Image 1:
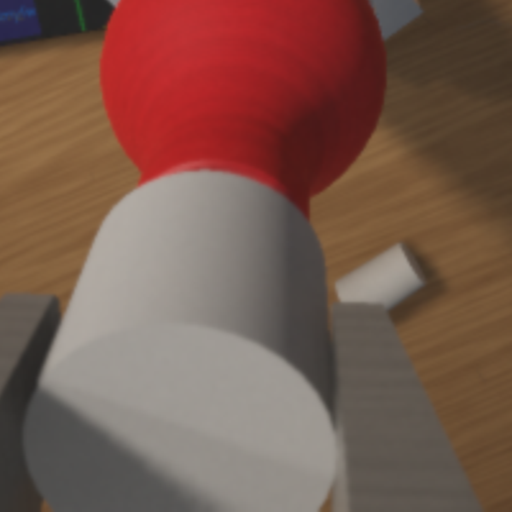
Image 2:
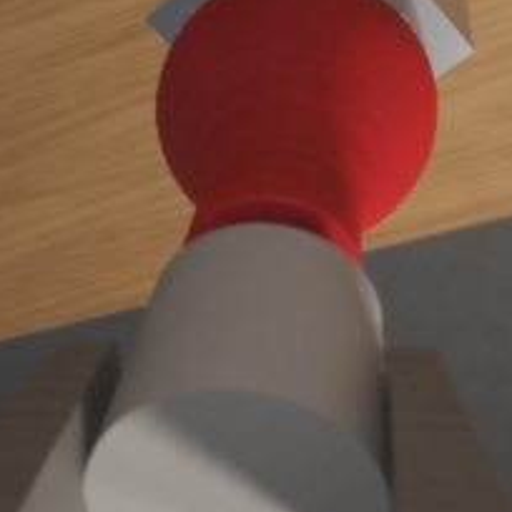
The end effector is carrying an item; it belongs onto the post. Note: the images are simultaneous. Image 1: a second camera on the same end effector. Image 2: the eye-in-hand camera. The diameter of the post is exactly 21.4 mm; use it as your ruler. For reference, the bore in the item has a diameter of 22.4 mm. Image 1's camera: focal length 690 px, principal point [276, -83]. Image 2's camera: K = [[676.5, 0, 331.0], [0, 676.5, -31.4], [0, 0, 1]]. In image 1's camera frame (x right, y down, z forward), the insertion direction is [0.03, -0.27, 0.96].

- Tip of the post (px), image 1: [216, 243]
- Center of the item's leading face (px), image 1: [208, 271]
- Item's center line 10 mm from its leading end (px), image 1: [195, 352]
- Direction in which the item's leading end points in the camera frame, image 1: [0.03, -0.25, 0.97]
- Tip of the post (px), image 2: [269, 276]
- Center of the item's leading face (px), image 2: [266, 318]
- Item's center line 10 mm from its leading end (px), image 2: [252, 401]
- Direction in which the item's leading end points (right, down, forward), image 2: [0.04, -0.30, 0.95]
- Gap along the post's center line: 5 mm
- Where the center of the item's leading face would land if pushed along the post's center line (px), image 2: [271, 283]
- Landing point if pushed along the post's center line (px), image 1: [214, 236]

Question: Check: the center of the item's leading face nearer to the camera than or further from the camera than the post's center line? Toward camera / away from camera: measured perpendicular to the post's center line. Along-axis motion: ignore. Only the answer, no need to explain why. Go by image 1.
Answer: Nearer

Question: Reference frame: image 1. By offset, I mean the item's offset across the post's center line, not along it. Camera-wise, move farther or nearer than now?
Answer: Farther

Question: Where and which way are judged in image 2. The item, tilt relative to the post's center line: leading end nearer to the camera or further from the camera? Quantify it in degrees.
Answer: 1° nearer
